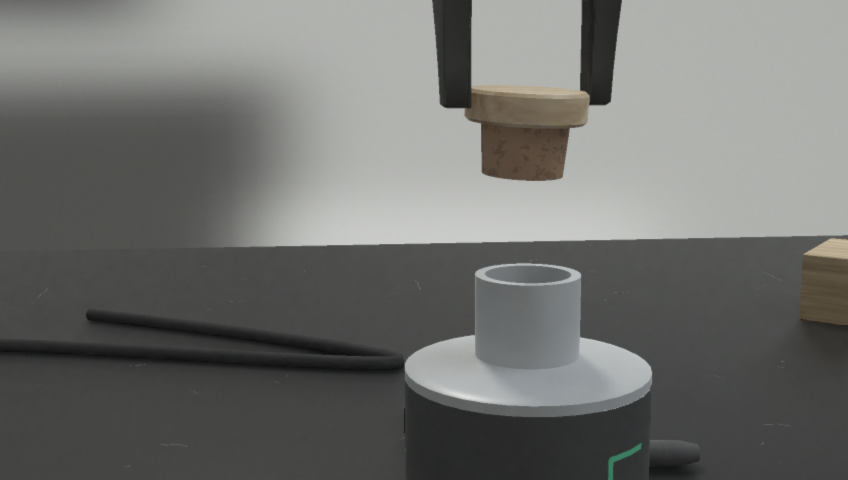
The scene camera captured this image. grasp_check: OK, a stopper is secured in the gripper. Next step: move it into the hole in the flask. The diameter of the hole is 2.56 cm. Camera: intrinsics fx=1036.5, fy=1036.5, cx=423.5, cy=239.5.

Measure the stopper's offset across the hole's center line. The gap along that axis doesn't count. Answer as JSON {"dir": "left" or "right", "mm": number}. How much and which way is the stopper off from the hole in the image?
{"dir": "left", "mm": 2.1}
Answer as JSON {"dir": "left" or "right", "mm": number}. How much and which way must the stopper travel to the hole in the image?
{"dir": "right", "mm": 2.1}
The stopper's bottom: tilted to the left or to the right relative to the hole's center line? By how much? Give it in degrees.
Left, 3.0°
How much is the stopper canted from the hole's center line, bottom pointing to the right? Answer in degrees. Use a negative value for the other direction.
-3.0
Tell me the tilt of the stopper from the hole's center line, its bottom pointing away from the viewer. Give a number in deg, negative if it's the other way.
2.1
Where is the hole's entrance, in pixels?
[527, 274]
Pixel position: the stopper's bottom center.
[522, 174]
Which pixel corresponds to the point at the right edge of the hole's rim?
[571, 274]
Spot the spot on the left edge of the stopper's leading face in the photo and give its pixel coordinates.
[481, 172]
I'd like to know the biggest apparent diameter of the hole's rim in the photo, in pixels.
87 px
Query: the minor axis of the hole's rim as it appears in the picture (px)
18 px
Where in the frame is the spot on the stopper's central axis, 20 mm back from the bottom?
[526, 105]
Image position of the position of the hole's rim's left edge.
[484, 273]
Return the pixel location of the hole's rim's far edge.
[527, 265]
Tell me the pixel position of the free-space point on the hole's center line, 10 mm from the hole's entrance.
[528, 240]
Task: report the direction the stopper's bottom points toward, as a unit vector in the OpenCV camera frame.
[-0.04, 0.98, 0.21]
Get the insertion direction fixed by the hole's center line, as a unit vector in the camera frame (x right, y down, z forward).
[0.01, 0.98, 0.18]
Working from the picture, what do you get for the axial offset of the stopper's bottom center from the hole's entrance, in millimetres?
29.6 mm
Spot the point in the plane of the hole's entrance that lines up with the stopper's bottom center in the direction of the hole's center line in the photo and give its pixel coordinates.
[521, 273]
